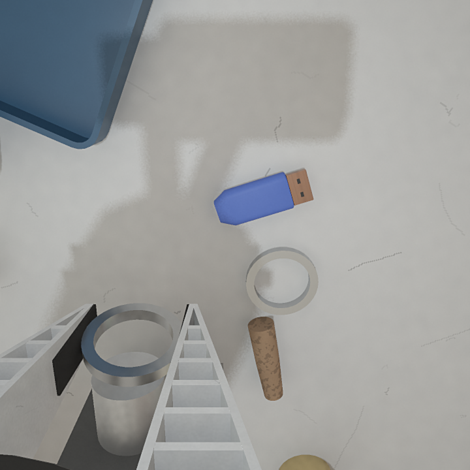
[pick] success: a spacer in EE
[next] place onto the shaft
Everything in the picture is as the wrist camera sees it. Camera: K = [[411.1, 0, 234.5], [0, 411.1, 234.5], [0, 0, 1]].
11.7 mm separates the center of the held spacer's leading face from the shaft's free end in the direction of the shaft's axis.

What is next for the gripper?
Tilt the spacer's back end 11 degrees away from the camera, pivoting on its leading end. Shift the spacer 2.7 mm left. Then slide it straight on.
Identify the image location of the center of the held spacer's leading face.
(134, 346)
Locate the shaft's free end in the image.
(128, 374)
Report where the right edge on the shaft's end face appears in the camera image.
(165, 368)
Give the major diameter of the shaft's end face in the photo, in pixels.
75 px
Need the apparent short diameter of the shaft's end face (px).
47 px
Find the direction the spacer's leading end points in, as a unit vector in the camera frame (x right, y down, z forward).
[-0.09, 0.85, 0.52]
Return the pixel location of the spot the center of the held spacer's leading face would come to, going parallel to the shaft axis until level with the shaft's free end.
(136, 373)
